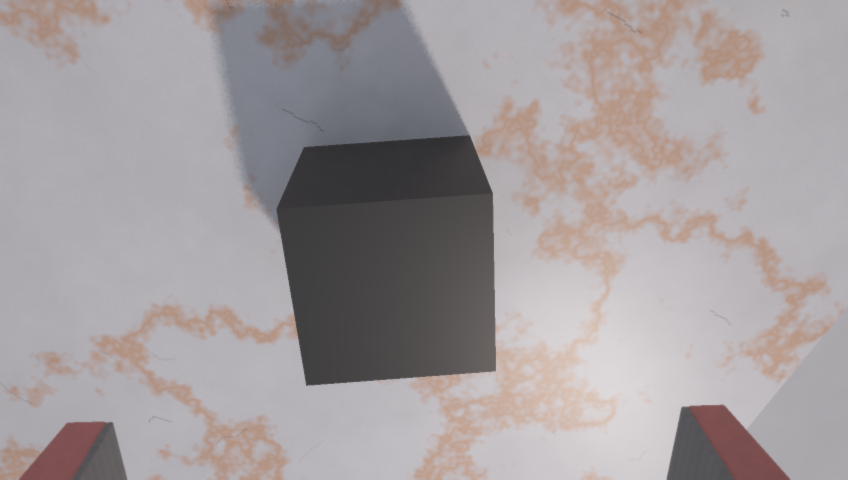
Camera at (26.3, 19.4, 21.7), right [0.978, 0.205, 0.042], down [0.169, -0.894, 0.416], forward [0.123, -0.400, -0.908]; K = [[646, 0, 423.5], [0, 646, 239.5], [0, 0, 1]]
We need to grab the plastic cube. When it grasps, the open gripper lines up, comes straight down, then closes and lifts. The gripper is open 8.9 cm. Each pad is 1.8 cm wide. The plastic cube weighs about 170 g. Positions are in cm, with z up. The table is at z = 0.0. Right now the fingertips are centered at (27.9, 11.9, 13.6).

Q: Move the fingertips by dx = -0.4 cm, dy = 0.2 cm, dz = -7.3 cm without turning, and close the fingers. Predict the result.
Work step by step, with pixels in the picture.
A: Open fingertips: (213, 251) and (552, 245)
Their height above the table: 6.4 cm
Way in: clear.
Between the pads: nothing. They close 0.6 cm short of it.
Answer: The fingers miss it, and close on air.

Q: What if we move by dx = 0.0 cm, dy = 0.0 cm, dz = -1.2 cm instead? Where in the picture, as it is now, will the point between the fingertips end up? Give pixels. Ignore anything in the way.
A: (401, 409)

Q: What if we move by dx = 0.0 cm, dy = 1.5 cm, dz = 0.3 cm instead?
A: (422, 393)

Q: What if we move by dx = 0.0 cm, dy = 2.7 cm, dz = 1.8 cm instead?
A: (446, 394)

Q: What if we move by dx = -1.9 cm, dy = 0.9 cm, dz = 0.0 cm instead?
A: (293, 396)

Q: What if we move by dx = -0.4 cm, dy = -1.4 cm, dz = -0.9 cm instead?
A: (365, 479)
